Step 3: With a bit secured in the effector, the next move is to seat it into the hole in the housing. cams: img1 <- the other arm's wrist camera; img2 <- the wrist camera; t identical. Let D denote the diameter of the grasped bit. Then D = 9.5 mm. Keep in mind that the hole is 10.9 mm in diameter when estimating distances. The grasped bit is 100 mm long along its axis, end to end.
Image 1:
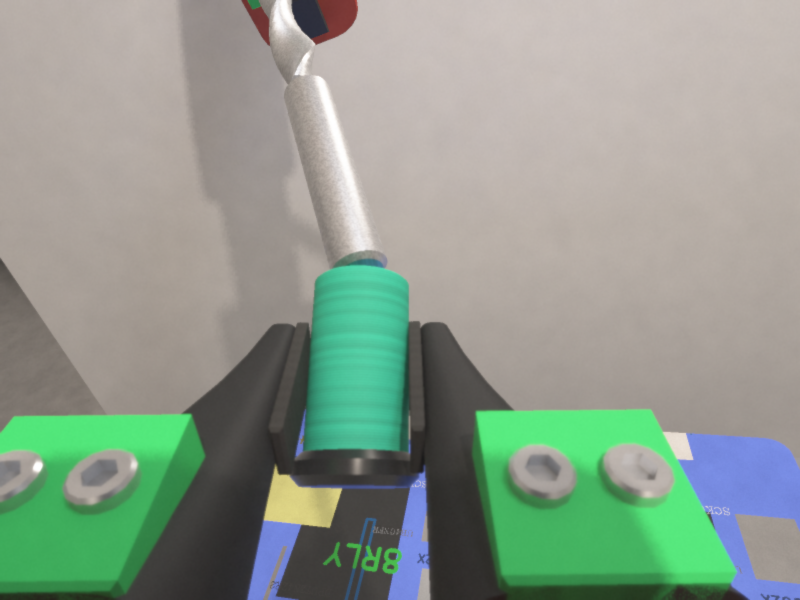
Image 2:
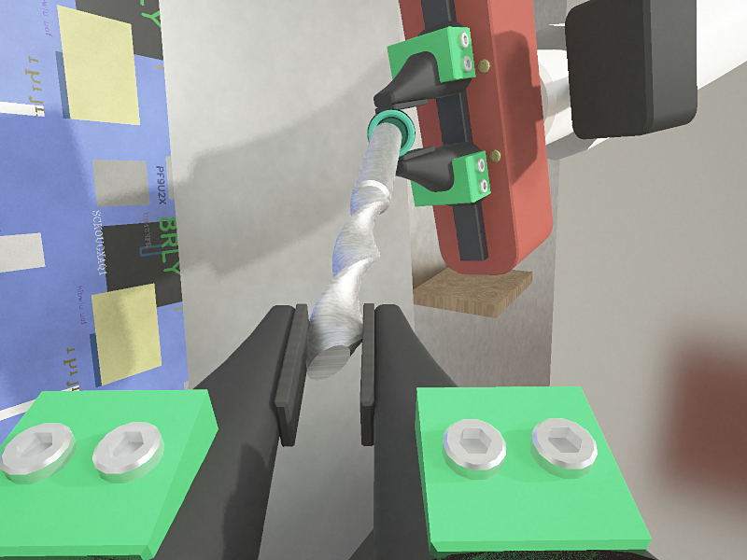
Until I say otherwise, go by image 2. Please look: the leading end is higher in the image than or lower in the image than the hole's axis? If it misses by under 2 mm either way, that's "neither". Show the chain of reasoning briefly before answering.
Leading end at (387, 136), hole at (391, 134)
Gap along the axis ≈ 2.6 mm
Pushed straight in, it lands at (387, 136)
Its miss has a component of 2.2 px down in the image
Scale that way ≈ 3.27 px/mm
Offset = 2.2 / 3.27 = 0.7 mm
So: neither
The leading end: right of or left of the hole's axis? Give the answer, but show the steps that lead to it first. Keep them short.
Leading end at (387, 136), hole at (391, 134)
Gap along the axis ≈ 2.6 mm
Pushed straight in, it lands at (387, 136)
Its miss has a component of 4.3 px left
Scale that way ≈ 3.14 px/mm
Offset = 4.3 / 3.14 = 1.4 mm
So: Left
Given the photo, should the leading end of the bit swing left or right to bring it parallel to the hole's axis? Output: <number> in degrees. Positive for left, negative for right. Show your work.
Leading end at (387, 136)
50 mm back along its center line: (368, 209)
If it were straight, that would be at (385, 140)
The difference has a component of 17.7 px left
At about 4.46 px/mm, that's 17.7 / 4.46 = 4.0 mm
Its tail end leans asin(4.0 / 50) = 5° that way, so its leading end points right
So: 5
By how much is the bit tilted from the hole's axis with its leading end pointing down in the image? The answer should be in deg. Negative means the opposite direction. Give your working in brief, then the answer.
Leading end at (387, 136)
50 mm back along its center line: (368, 209)
If it were straight, that would be at (385, 140)
The difference has a component of 70.5 px down in the image
At about 4.54 px/mm, that's 70.5 / 4.54 = 15.5 mm
Its tail end leans asin(15.5 / 50) = 18° that way, so its leading end points up in the image
So: -18
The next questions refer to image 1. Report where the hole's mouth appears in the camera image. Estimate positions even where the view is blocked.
(362, 283)
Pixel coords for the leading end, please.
(361, 272)
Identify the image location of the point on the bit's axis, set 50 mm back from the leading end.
(301, 76)
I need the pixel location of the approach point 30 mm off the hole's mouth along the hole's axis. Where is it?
(368, 129)
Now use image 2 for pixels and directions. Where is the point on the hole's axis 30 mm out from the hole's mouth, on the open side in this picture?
(391, 135)
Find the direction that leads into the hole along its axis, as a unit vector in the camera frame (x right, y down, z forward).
[0.02, -0.29, 0.96]
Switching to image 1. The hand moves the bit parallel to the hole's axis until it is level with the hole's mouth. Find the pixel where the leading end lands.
(360, 287)
